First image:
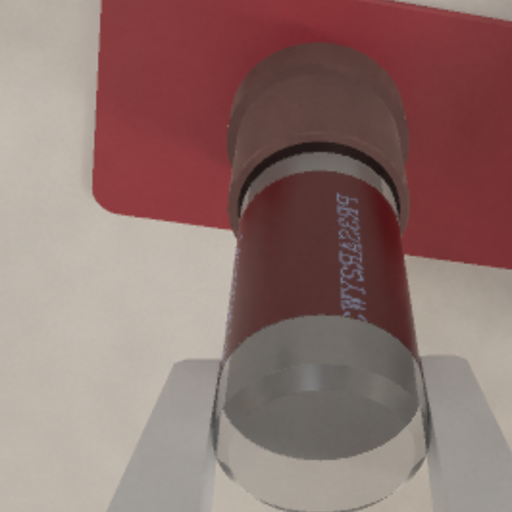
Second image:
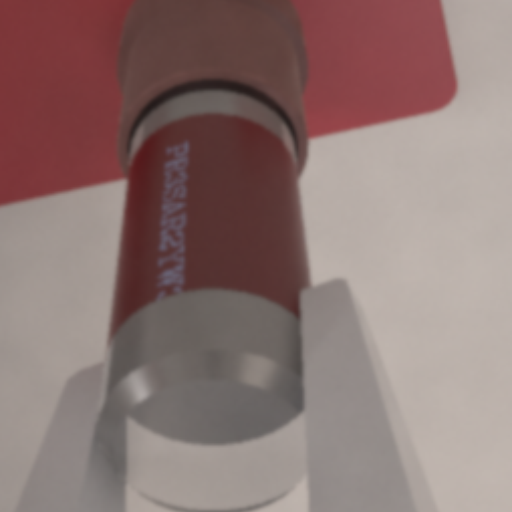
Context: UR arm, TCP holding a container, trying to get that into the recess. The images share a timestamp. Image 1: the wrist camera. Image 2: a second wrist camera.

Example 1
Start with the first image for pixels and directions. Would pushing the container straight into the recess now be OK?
Yes. It's lined up and straight, so push it straight in.
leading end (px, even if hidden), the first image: [319, 212]
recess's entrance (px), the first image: [319, 211]
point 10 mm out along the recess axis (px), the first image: [319, 247]
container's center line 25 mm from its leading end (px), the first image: [320, 312]
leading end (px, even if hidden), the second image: [212, 150]
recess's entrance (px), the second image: [212, 150]
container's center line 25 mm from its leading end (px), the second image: [213, 272]
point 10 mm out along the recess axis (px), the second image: [212, 193]
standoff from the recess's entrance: 0 mm
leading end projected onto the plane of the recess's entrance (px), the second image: [212, 150]
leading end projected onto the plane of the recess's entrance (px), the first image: [319, 211]

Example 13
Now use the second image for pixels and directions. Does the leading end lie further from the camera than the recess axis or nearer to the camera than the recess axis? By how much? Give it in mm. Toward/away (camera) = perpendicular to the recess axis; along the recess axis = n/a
0 mm
